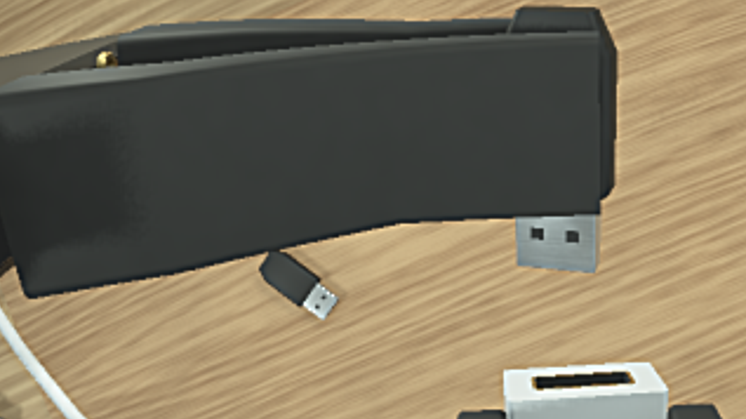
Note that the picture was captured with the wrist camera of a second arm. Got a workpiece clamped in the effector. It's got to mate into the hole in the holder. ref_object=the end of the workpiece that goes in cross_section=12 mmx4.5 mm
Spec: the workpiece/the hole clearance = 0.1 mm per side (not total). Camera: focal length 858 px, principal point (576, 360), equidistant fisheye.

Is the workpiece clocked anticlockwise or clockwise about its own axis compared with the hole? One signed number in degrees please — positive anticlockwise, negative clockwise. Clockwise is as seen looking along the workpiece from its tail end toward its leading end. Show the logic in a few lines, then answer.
Across its leading end, its midline runs from (520, 260) to (597, 268)
Matched to the hole, that would run from (518, 266) to (598, 262)
So it's rolled about 20° clockwise
=> -20

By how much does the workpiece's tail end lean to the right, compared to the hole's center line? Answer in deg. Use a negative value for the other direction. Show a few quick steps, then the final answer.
Leading end at (558, 264)
30 mm back along its center line: (557, 67)
If it were straight, that would be at (553, 63)
The difference has a component of 4.8 px to the right
At about 7.1 px/mm, that's 4.8 / 7.1 = 0.7 mm
Its tail end leans asin(0.7 / 30) = 1° that way, so its leading end points to the left
=> +1

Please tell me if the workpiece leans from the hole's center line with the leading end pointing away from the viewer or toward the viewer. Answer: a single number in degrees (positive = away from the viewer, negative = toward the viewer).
+14

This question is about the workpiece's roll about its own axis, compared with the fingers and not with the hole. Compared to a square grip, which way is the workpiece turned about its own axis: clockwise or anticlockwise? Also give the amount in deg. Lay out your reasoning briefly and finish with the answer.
Across its leading end, its midline runs from (520, 260) to (597, 268)
Square in the fingers, that would run from (518, 263) to (598, 264)
So it's rolled about 11° clockwise
=> clockwise, 11°

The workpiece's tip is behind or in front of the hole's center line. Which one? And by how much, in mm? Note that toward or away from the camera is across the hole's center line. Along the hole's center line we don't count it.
behind, 22.1 mm

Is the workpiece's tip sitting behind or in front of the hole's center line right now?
behind

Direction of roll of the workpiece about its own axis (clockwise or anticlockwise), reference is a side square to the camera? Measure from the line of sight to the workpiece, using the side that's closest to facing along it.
clockwise

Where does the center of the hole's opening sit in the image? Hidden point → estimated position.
(582, 380)

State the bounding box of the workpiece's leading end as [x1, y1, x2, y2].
[516, 254, 600, 274]

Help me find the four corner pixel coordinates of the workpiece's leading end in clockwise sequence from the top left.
(524, 254), (600, 261), (594, 274), (516, 266)

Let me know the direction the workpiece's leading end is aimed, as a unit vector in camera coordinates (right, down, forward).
[0.00, 0.85, 0.52]

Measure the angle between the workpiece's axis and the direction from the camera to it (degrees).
65°

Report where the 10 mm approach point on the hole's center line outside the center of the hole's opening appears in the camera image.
(580, 304)

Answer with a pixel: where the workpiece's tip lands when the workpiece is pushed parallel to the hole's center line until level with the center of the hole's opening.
(560, 335)
